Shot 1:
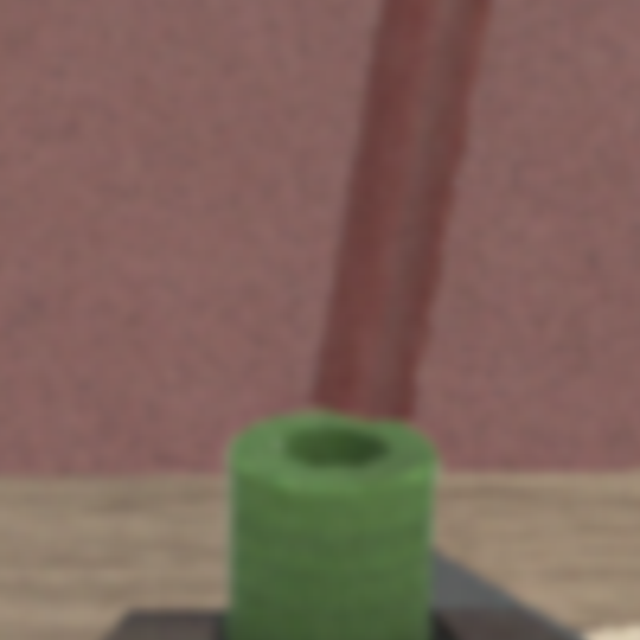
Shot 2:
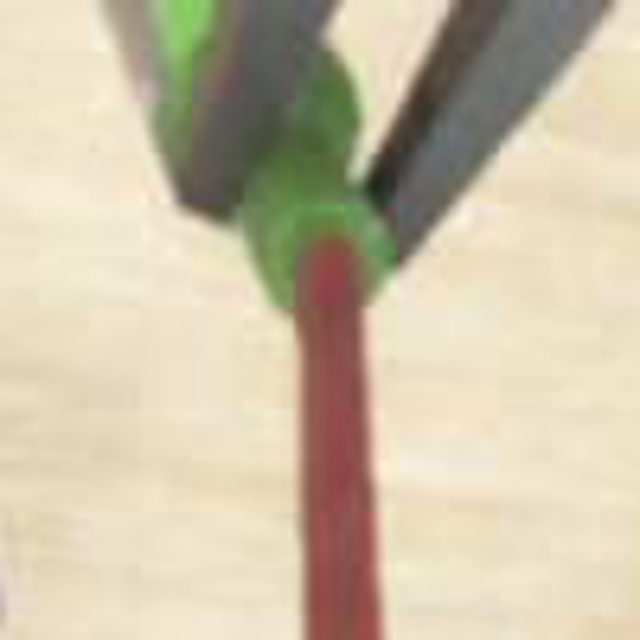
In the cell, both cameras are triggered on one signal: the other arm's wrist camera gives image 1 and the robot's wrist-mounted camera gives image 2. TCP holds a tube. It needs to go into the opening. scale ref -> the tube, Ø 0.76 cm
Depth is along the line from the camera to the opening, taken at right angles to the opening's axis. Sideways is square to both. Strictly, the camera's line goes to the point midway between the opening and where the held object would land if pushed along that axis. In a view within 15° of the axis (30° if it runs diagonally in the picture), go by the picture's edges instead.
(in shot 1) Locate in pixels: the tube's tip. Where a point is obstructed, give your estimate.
[361, 409]
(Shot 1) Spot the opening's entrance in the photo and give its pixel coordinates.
[333, 446]
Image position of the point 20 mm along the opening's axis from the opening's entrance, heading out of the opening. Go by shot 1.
[341, 175]
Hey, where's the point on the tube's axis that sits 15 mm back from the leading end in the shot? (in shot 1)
[399, 198]
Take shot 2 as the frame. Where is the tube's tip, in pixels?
[328, 262]
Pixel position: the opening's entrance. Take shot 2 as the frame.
[327, 269]
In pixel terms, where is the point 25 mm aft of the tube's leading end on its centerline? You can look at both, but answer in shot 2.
[333, 388]
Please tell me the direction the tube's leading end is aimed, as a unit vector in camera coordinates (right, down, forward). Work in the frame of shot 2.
[0.02, -0.71, 0.70]
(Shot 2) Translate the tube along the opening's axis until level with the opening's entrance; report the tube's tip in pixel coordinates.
[321, 247]
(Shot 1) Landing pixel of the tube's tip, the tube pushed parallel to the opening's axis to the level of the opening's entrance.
[359, 458]
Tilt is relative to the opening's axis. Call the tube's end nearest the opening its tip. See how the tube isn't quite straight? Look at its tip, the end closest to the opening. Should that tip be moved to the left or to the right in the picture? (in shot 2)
Left
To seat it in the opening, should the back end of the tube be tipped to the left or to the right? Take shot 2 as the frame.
right
